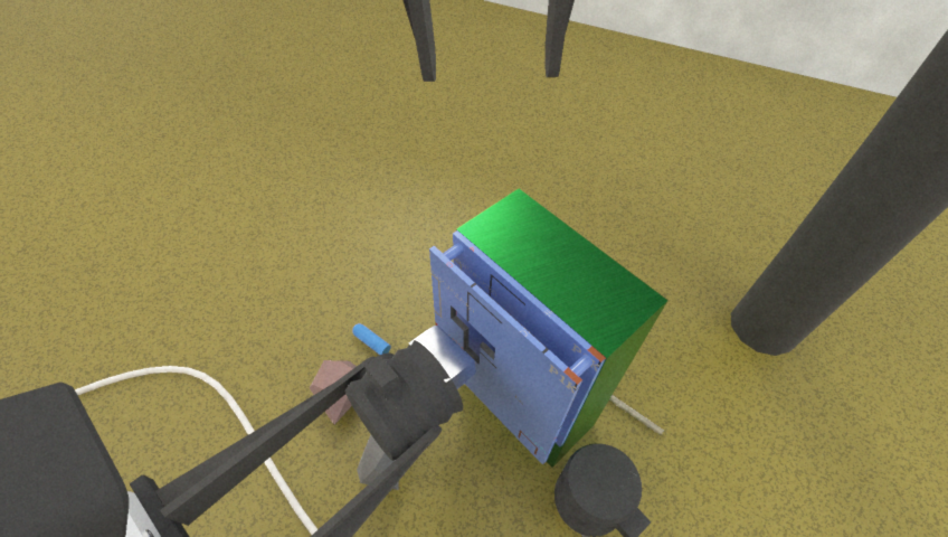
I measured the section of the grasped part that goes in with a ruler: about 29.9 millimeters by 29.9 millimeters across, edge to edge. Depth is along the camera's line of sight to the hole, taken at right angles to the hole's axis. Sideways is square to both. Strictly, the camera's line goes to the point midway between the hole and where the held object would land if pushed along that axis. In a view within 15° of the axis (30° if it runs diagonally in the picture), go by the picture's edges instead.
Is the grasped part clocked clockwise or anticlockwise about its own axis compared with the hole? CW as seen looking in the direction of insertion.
anticlockwise
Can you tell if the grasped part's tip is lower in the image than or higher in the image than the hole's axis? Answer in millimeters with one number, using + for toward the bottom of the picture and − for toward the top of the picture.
+2.6
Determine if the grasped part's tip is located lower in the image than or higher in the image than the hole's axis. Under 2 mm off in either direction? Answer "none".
lower
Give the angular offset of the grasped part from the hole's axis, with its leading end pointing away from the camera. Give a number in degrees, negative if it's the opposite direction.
-1
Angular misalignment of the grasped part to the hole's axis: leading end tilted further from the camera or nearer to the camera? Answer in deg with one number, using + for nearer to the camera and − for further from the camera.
+1
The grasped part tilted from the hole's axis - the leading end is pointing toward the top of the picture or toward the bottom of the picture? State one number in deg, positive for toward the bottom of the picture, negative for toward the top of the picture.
+2
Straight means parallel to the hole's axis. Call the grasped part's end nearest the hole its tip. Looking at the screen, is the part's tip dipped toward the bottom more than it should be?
Yes
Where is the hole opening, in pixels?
(471, 342)
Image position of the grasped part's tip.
(458, 359)
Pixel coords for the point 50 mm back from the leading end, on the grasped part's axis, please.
(375, 420)
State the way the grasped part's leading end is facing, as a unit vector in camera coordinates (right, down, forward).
[0.77, -0.51, 0.39]
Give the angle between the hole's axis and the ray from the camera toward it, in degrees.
70°
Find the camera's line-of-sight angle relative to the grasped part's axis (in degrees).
74°
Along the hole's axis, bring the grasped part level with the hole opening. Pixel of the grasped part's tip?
(474, 346)
